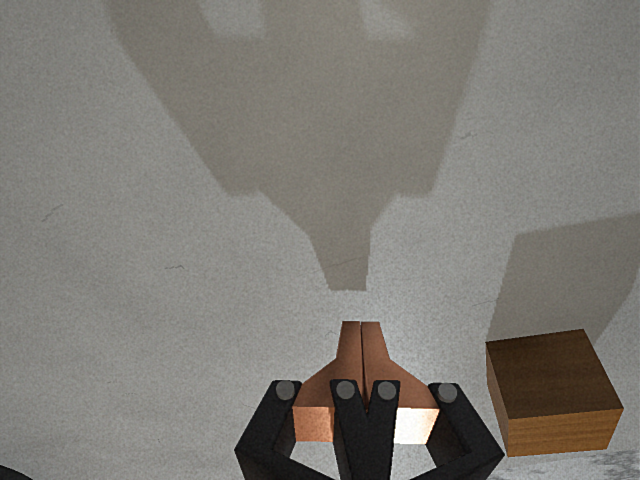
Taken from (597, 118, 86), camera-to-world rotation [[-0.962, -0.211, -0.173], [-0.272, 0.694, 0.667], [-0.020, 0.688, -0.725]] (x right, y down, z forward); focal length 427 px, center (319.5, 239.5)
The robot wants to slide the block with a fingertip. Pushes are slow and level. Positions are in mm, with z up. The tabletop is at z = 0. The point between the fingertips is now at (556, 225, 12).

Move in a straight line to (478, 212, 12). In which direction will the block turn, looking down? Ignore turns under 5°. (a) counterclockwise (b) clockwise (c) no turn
b

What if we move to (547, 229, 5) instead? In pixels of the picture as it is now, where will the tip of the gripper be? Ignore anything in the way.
(377, 335)
